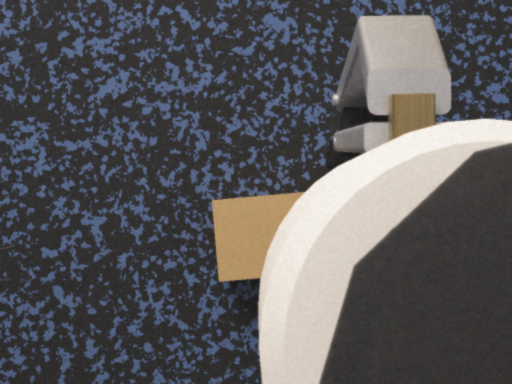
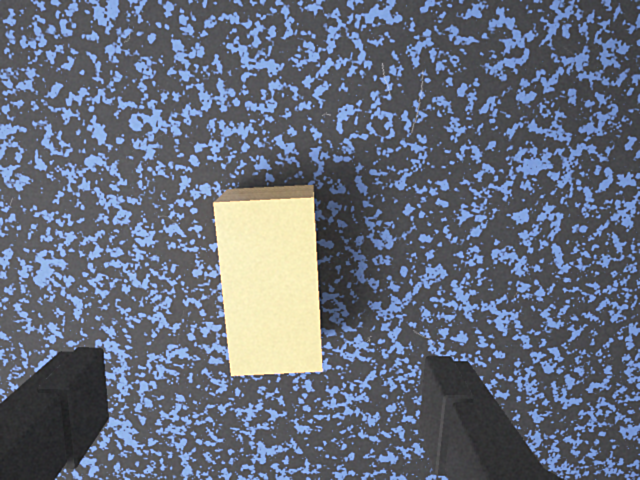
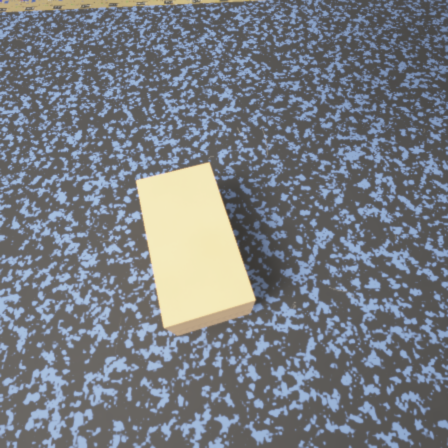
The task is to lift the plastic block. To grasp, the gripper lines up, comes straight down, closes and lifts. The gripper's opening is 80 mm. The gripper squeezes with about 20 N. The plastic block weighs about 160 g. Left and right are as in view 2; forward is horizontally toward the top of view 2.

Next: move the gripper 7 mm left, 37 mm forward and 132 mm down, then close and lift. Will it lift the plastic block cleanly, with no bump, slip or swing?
No.

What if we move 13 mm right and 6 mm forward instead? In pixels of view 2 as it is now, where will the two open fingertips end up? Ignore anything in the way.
(155, 361) and (473, 369)

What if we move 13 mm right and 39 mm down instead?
(193, 320) and (435, 326)
